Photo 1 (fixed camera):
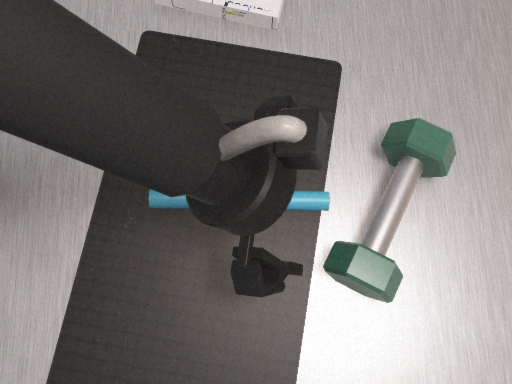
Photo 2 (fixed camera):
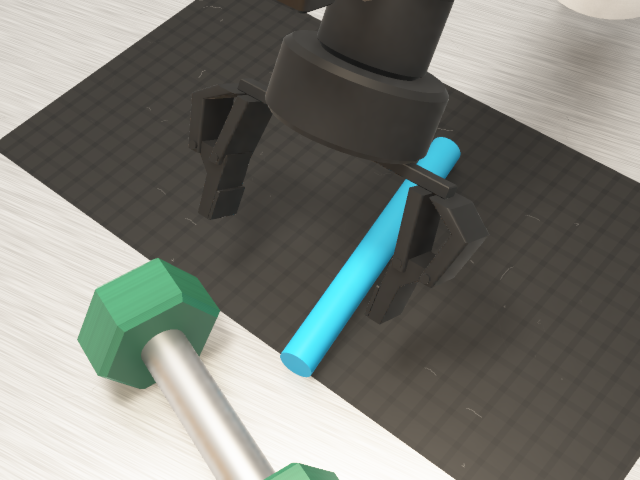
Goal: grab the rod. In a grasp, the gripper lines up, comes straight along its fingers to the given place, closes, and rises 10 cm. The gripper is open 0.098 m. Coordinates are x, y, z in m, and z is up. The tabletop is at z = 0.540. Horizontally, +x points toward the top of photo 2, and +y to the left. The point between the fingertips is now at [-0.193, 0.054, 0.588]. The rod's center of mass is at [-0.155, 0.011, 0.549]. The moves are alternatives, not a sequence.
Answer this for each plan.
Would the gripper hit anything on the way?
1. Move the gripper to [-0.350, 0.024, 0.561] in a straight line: Yes
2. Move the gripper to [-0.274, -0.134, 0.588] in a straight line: No
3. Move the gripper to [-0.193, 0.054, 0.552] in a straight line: No
